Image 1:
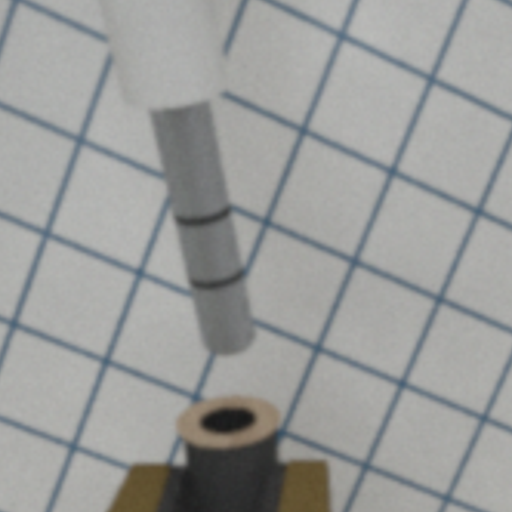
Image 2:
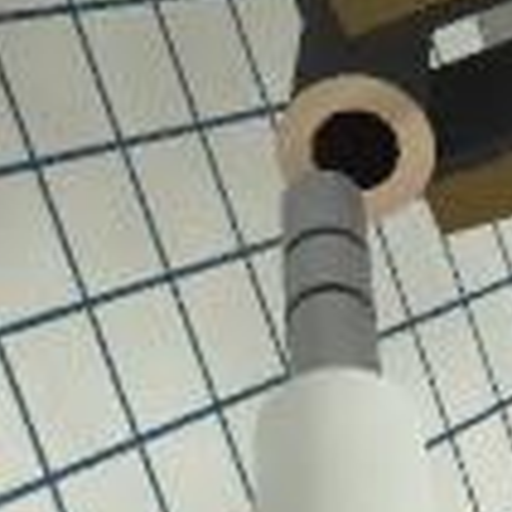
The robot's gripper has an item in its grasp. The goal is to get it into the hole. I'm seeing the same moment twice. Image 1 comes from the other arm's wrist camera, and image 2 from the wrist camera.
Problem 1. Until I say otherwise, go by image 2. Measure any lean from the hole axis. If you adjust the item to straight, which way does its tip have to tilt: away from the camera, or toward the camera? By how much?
Away from the camera, 2 degrees

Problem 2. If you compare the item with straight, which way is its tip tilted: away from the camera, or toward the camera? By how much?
Toward the camera, 2 degrees

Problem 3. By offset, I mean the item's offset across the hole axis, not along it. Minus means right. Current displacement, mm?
2.1 mm

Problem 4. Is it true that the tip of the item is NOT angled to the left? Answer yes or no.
no

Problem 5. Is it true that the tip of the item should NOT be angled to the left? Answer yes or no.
yes

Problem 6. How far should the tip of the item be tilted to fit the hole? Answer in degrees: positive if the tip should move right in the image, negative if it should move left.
+5°
